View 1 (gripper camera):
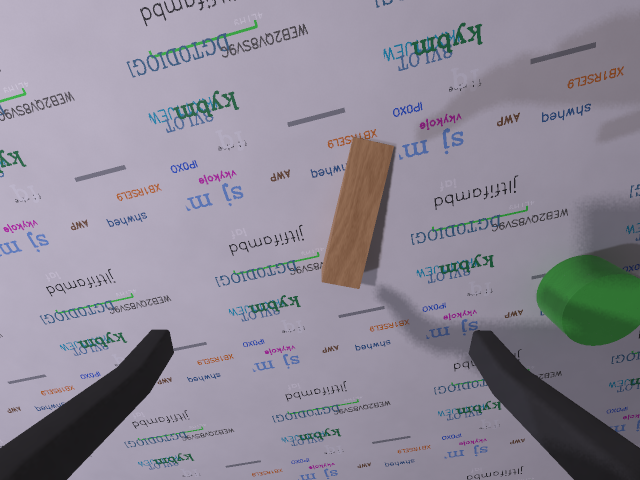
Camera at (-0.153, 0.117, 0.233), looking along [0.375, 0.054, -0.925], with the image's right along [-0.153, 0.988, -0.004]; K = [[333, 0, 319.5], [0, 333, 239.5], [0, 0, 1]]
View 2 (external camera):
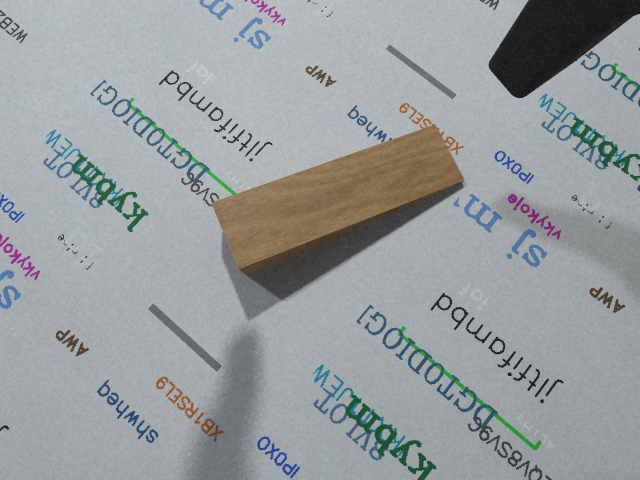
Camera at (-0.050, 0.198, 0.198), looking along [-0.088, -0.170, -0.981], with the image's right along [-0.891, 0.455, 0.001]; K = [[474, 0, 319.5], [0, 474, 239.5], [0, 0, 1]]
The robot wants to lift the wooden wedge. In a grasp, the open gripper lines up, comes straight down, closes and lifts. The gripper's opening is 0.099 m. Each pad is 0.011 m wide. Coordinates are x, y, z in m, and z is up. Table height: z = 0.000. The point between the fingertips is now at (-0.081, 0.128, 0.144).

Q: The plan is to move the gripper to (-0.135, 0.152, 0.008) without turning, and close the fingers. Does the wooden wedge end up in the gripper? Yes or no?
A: No

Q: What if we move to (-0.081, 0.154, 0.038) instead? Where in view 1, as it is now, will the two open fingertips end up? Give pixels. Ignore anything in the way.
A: (282, 235) and (439, 236)

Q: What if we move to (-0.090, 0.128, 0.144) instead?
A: (171, 319) and (480, 320)

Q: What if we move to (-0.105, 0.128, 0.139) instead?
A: (175, 272) and (486, 273)

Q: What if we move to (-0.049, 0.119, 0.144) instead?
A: (148, 409) and (419, 410)

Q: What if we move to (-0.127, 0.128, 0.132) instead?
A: (186, 197) and (501, 198)

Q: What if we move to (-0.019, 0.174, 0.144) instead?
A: (287, 476) and (530, 478)

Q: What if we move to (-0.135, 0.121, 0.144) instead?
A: (142, 180) and (509, 180)
